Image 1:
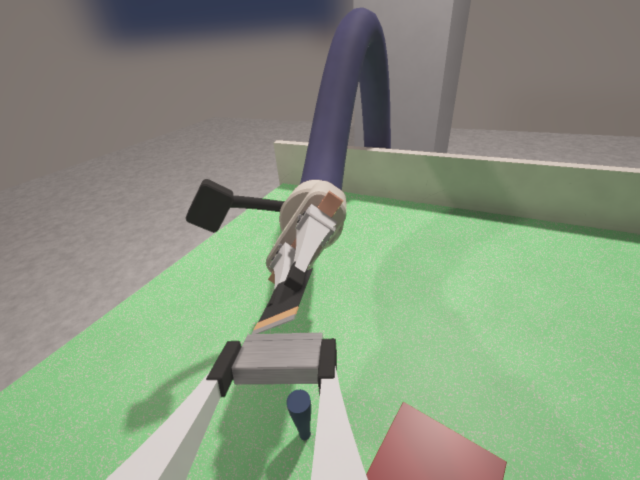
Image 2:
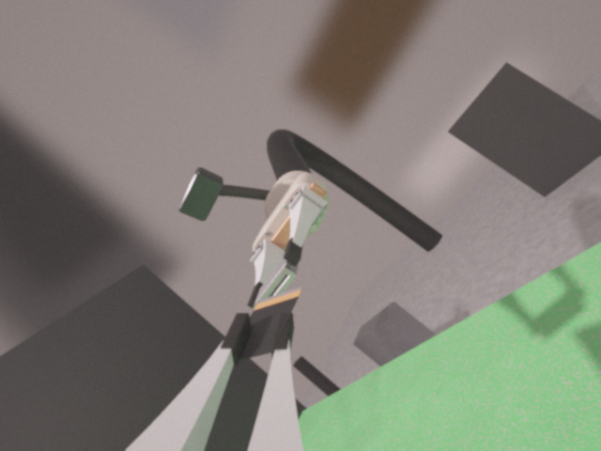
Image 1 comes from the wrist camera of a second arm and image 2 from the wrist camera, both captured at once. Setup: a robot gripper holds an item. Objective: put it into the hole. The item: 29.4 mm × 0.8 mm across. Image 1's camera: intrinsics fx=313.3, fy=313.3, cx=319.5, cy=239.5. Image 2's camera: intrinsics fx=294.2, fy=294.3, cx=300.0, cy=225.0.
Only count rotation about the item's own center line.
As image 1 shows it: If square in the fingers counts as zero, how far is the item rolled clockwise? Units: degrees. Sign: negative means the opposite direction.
24

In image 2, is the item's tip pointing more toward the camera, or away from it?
away

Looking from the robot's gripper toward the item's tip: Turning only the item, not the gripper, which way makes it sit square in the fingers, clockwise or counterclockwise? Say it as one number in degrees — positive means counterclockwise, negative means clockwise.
-24
